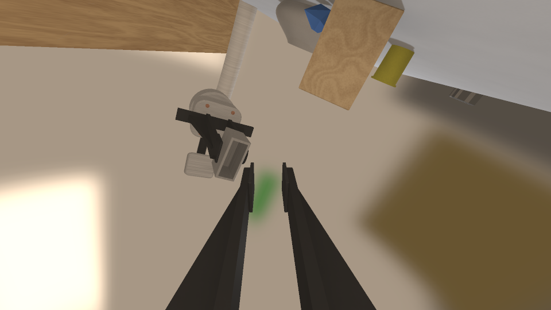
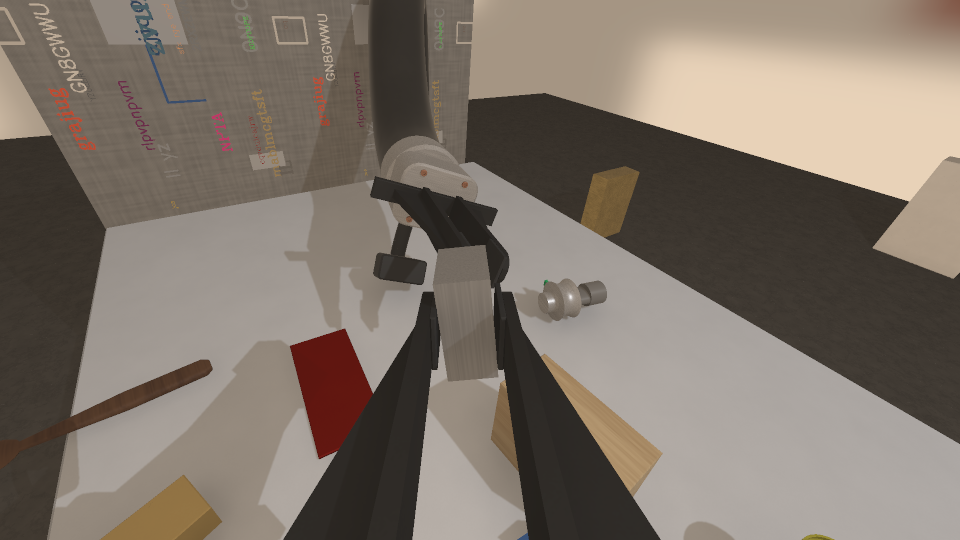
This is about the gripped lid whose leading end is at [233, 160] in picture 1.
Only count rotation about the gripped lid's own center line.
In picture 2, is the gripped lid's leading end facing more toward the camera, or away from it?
away
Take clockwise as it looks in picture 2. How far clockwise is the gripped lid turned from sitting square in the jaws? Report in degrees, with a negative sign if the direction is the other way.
-6
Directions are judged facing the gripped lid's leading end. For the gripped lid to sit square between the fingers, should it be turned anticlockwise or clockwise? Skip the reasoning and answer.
anticlockwise
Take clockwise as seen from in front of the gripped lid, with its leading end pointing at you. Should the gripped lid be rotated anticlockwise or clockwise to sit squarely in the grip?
anticlockwise
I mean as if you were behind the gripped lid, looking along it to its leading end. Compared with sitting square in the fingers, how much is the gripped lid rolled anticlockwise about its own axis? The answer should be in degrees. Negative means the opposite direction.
6
